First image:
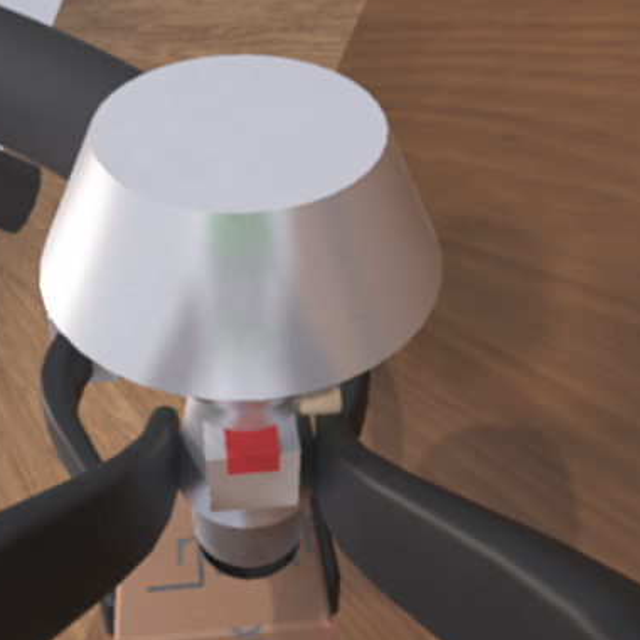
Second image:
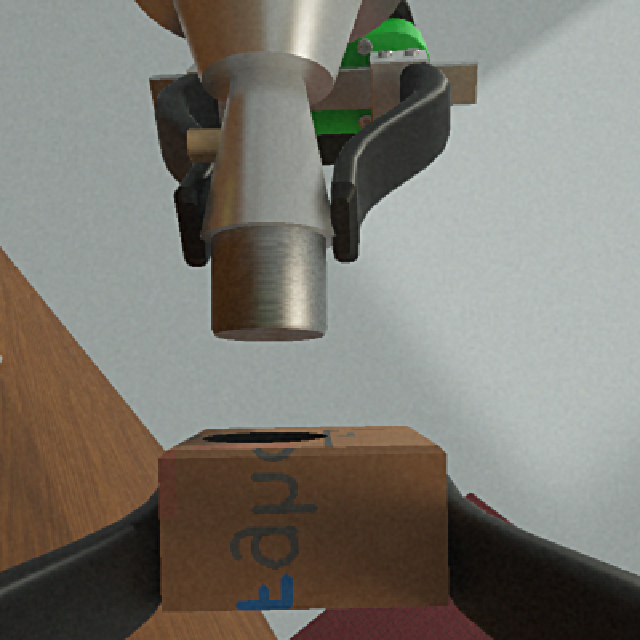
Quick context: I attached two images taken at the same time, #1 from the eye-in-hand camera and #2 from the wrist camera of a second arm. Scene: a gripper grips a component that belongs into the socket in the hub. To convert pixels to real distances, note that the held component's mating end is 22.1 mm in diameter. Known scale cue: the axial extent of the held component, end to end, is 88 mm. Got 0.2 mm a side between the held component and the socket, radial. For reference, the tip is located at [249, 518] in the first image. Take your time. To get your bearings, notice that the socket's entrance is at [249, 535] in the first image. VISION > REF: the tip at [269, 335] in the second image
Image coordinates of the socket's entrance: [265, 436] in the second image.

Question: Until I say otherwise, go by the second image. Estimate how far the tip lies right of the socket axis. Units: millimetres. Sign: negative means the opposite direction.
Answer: 1.2

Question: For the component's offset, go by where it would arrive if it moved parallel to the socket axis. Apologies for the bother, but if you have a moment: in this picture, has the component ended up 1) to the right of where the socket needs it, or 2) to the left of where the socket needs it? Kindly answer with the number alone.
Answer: 1

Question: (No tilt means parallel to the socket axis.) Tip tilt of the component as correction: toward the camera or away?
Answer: As correction, the tip should be tilted 5° away from the camera.

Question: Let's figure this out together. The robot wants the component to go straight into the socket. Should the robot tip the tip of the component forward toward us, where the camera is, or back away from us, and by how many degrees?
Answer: Back away from us, 5 degrees.

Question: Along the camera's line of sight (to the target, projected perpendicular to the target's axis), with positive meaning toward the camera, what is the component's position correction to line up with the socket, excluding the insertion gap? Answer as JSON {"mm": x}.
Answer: {"mm": 9.2}

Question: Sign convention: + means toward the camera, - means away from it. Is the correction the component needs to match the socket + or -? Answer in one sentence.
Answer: The correction is +.
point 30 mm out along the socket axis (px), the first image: [247, 444]
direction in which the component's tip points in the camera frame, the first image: [0.01, 0.70, 0.71]
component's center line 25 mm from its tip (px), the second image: [268, 206]
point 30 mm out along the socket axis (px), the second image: [262, 269]
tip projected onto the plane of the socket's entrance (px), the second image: [271, 432]
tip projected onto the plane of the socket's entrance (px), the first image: [250, 571]

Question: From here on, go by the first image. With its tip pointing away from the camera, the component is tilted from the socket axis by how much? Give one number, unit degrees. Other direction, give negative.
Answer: 5

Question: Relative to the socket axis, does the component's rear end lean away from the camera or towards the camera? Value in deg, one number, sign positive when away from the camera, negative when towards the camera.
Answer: -5
